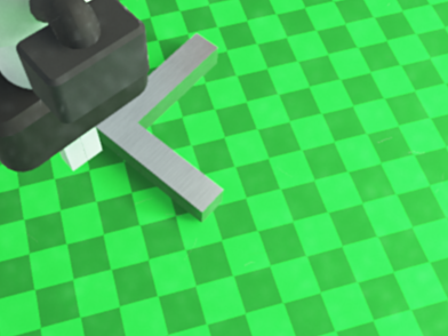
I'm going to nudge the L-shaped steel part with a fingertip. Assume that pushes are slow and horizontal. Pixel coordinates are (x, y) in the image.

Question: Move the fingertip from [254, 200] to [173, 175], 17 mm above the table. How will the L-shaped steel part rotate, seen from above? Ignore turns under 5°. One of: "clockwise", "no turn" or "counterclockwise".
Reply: clockwise
